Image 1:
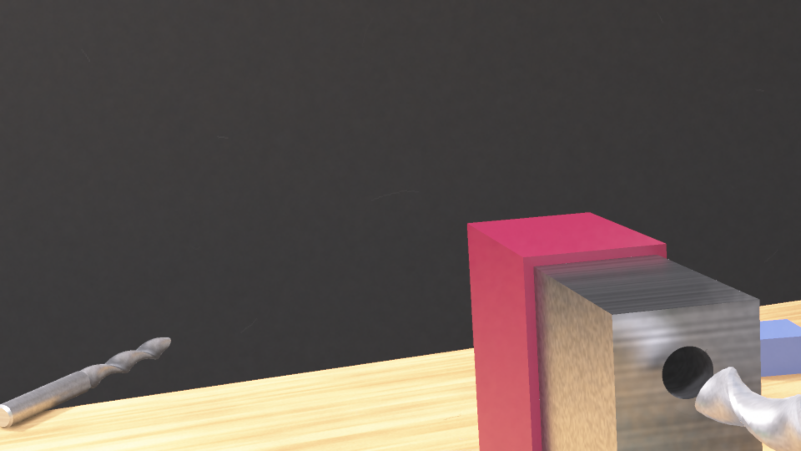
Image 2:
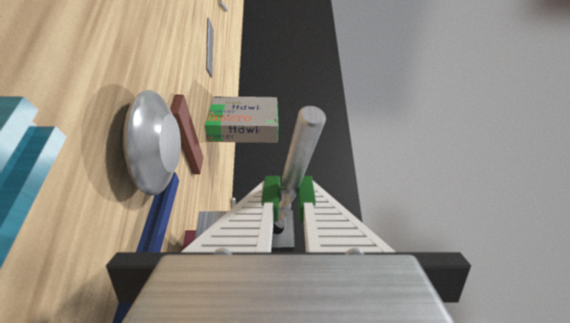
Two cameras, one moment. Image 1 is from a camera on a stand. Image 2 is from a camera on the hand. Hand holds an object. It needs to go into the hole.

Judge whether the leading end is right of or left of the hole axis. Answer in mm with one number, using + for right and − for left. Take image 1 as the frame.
0.0
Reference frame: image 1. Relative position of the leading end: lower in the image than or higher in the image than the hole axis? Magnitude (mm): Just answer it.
0.0 mm
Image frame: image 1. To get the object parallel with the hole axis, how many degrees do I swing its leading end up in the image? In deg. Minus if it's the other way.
4.2
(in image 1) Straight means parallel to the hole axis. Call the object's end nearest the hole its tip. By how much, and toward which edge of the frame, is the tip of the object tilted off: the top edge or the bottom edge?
4.2° toward the bottom edge
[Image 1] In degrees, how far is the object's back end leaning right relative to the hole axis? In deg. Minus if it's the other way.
0.8
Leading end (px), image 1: (715, 389)
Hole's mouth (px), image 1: (687, 372)
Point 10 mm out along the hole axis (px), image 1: (714, 389)
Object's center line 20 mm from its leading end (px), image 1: (780, 418)
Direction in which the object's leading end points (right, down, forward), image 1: [-0.19, -0.07, 0.98]
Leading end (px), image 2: (277, 222)
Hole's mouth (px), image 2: (277, 227)
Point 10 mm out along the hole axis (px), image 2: (277, 222)
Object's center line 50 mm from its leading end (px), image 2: (289, 186)
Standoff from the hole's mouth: 10.2 mm
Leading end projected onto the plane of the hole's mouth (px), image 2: (277, 228)
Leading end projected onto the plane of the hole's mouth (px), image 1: (688, 372)
